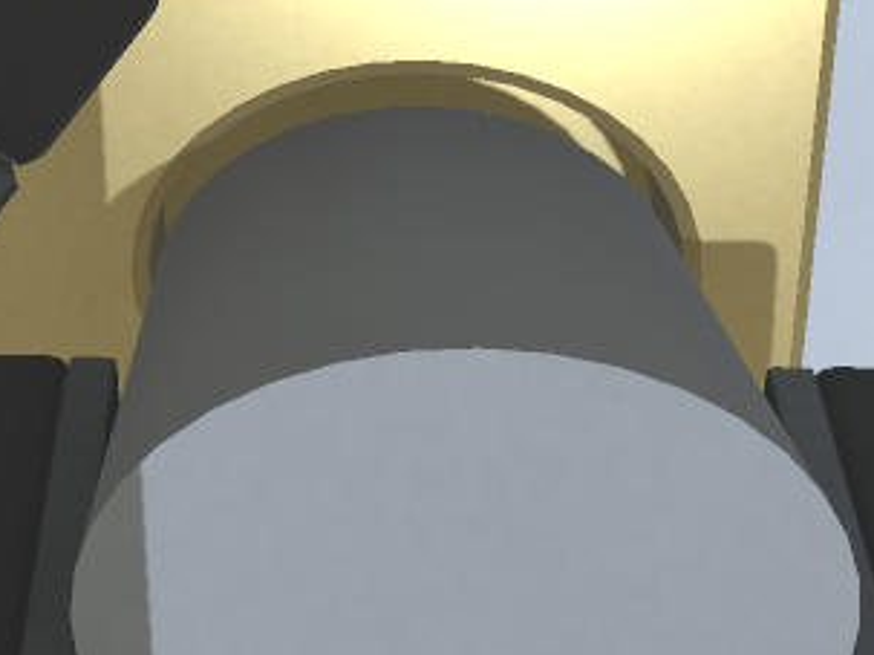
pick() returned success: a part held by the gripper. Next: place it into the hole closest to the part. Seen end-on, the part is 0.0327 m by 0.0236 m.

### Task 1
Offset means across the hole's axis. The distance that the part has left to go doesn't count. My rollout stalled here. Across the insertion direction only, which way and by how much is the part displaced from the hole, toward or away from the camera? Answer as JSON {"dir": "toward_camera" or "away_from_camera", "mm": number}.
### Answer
{"dir": "away_from_camera", "mm": 0.7}
